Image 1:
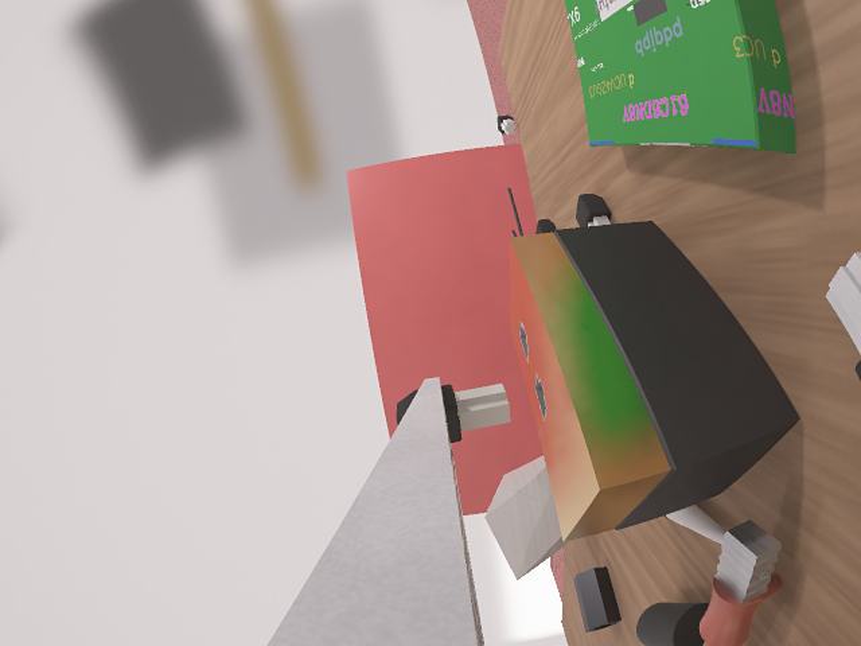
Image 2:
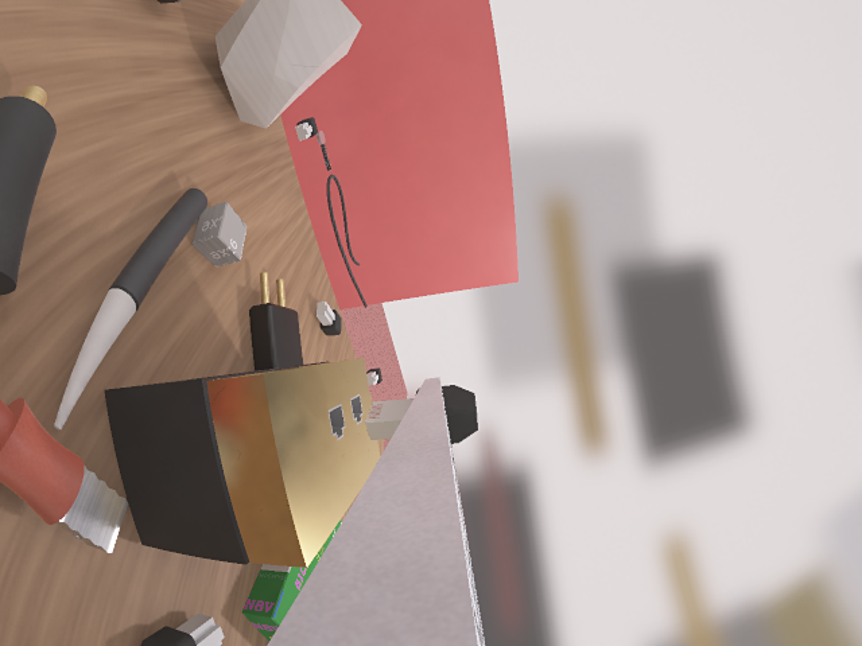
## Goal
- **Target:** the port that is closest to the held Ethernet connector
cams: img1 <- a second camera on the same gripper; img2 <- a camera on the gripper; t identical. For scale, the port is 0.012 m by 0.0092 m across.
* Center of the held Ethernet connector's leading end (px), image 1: (505, 402)
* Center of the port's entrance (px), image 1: (540, 397)
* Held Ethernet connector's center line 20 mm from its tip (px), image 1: (440, 414)
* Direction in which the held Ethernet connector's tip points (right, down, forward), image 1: [0.99, -0.17, 0.00]
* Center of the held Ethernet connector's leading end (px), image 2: (371, 420)
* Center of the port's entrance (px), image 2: (337, 419)
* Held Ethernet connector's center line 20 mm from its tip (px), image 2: (434, 415)
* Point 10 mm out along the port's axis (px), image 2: (366, 416)
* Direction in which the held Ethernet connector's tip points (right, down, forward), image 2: [-0.98, 0.12, 0.13]
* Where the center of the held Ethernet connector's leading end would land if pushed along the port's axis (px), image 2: (337, 423)
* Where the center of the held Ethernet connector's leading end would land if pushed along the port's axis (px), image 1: (541, 396)

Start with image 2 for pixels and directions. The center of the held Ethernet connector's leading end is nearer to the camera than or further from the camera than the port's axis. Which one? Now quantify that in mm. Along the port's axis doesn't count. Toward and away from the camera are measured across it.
0.3 mm nearer

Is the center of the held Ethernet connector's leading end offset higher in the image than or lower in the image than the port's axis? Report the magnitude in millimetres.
1.4 mm lower

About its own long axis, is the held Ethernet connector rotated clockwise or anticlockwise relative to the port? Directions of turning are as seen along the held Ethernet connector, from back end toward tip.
Anticlockwise

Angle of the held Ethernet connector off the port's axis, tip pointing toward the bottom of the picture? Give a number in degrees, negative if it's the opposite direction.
-2.2

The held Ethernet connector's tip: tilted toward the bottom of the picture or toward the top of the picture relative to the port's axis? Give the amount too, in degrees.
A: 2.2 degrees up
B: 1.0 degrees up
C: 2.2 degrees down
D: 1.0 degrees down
A

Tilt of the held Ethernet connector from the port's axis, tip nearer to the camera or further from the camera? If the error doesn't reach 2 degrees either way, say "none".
Further

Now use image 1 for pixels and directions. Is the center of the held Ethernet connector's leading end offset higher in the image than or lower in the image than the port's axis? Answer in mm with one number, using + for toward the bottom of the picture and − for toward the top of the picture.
-0.3
